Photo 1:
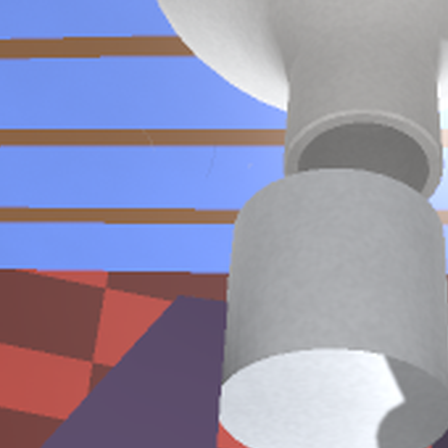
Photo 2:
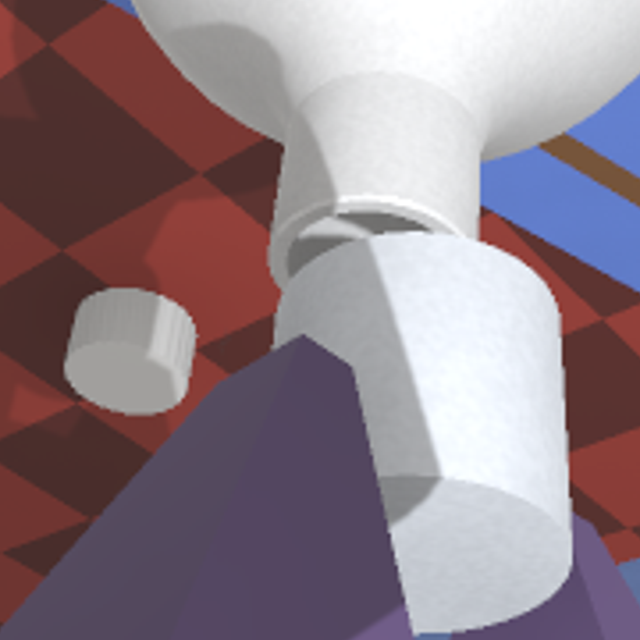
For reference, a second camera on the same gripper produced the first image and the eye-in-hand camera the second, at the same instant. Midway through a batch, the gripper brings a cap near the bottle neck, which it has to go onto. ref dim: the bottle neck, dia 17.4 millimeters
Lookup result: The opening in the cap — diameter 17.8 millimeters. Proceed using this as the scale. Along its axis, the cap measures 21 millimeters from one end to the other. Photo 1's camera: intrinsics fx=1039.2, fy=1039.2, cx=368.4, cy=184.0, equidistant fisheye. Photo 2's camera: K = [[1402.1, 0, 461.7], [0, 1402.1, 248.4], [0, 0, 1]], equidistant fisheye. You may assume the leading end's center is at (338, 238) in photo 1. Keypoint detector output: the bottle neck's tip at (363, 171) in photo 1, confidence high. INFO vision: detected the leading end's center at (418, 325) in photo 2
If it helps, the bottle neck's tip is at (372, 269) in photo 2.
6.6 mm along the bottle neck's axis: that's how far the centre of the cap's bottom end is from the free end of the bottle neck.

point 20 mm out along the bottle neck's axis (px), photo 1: (363, 320)
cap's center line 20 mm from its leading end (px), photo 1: (335, 402)
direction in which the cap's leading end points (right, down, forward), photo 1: [0.00, -0.74, 0.67]
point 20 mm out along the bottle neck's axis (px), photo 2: (354, 477)
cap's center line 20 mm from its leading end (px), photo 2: (412, 546)
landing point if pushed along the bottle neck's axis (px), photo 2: (421, 261)
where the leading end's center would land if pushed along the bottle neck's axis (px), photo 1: (339, 193)

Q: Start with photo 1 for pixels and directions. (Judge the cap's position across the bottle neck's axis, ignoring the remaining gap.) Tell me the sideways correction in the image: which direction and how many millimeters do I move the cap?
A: Right, 2.6 mm

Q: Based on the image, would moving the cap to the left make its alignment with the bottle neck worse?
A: Yes

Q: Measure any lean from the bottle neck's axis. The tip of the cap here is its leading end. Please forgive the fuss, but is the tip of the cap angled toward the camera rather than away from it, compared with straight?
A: Yes

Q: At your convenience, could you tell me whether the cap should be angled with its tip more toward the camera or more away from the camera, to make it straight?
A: Away

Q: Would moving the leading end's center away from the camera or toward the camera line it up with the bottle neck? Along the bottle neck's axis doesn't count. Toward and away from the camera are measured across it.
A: toward

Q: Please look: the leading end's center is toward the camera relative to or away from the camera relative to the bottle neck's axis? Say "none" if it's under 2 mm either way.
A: away
